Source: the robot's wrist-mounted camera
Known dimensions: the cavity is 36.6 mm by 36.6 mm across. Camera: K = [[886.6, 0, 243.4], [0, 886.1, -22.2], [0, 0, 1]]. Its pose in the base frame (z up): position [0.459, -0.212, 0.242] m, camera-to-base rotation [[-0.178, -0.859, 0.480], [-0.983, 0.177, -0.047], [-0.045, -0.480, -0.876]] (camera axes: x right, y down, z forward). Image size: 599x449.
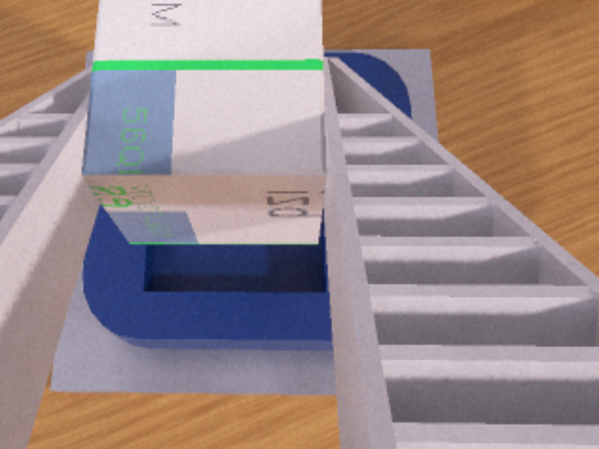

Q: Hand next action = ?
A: It's lined up and straight, so push it straight in.

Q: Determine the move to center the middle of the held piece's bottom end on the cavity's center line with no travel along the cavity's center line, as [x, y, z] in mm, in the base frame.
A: [0.4, -0.1, 0.0]

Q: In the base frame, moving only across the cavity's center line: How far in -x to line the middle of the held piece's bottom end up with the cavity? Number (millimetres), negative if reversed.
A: -0.4

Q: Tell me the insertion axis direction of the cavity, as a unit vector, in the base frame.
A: [0.00, 0.00, -1.00]

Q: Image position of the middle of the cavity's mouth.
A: (235, 200)

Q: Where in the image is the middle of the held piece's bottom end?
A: (225, 154)

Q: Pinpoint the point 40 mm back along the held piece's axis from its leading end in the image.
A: (207, 63)

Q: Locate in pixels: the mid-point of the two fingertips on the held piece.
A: (220, 87)

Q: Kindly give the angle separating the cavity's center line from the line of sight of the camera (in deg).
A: 15.0°

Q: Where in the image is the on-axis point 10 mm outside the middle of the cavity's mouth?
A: (233, 187)

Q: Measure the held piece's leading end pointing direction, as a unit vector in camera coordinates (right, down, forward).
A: [0.04, 0.48, 0.87]

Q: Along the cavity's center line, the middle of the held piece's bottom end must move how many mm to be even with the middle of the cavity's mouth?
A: Unclear when looking along the axis: roughly 17 to 37 mm. A look from the side would help.

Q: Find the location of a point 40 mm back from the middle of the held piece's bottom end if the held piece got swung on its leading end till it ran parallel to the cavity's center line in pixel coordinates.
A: (207, 64)

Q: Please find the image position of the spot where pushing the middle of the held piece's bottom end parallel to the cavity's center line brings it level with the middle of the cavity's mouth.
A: (235, 202)
